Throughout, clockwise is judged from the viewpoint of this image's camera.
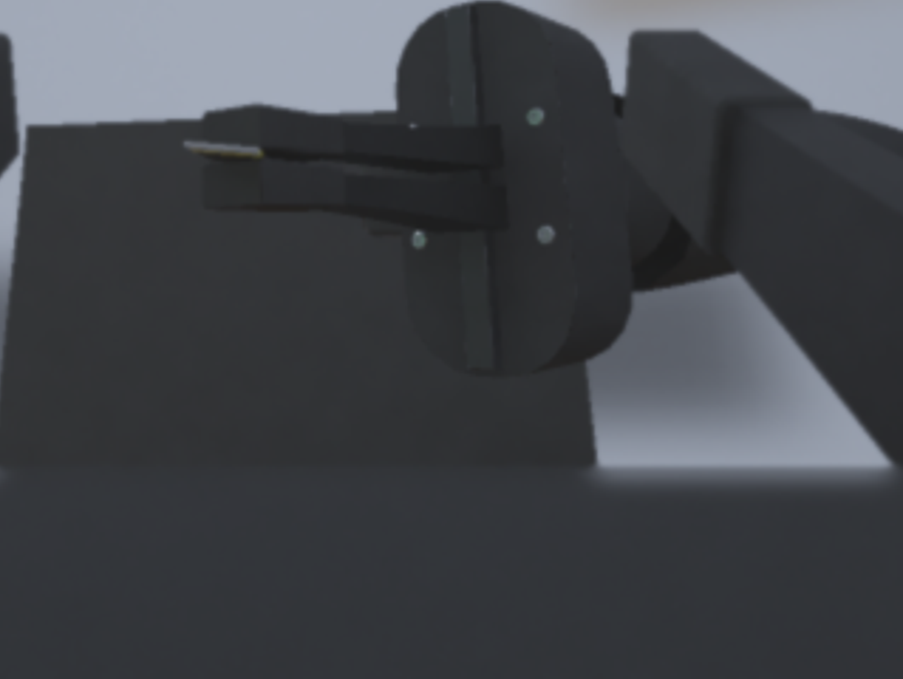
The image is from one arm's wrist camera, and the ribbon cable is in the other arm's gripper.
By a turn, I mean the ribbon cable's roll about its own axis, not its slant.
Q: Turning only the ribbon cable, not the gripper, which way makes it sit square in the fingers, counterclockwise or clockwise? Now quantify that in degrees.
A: counterclockwise, 7°
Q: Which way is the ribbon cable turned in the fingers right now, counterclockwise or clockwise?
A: clockwise
